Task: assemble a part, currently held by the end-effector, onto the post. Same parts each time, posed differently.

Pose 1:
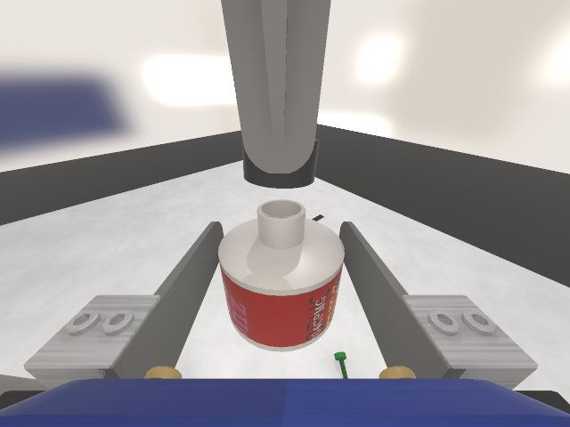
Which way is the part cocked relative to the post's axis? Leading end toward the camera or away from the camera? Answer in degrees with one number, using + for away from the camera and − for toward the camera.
0
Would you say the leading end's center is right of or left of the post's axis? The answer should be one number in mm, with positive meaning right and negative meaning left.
-1.0
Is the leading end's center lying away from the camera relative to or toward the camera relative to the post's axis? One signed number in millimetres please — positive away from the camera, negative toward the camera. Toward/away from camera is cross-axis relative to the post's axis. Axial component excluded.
-7.6
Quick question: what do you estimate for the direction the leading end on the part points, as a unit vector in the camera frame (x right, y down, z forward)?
[-0.05, 0.90, 0.44]
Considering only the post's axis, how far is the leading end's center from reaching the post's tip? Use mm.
17.1 mm

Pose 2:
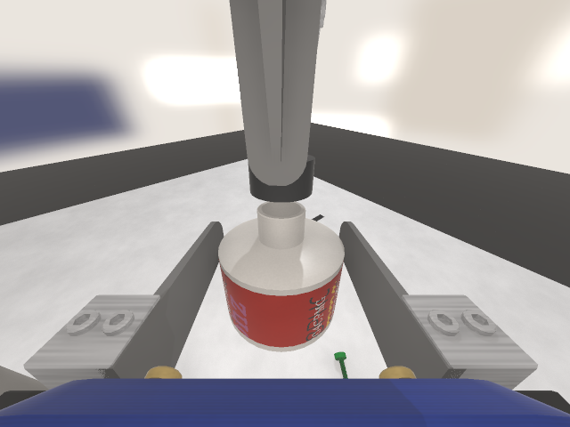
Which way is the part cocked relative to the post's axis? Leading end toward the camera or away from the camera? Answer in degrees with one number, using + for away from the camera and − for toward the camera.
0
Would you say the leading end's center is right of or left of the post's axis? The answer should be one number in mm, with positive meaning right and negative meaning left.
-0.1
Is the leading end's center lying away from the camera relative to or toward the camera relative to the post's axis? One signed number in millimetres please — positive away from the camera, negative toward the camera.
-0.1
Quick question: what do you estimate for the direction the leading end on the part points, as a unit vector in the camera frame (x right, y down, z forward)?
[-0.01, 0.90, 0.44]
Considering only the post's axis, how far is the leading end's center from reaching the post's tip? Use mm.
8.7 mm

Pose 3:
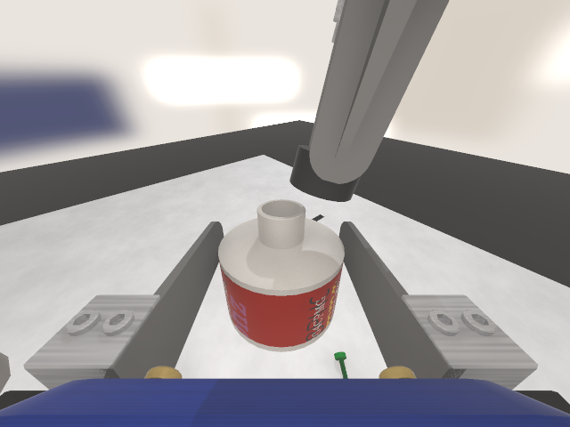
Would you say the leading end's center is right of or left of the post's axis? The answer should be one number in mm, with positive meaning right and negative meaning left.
17.7
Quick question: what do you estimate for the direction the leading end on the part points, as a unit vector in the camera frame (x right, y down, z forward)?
[-0.23, 0.87, 0.43]
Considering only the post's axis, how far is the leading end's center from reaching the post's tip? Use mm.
10.5 mm
